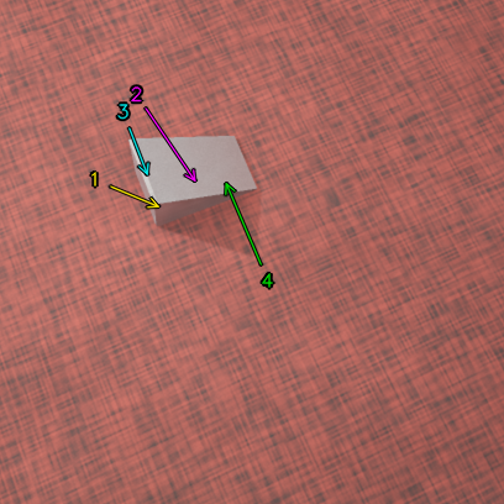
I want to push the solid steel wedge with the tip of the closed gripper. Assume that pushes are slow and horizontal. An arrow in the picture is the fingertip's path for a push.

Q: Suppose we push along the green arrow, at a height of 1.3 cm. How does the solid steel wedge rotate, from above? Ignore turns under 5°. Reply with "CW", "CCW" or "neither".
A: CCW
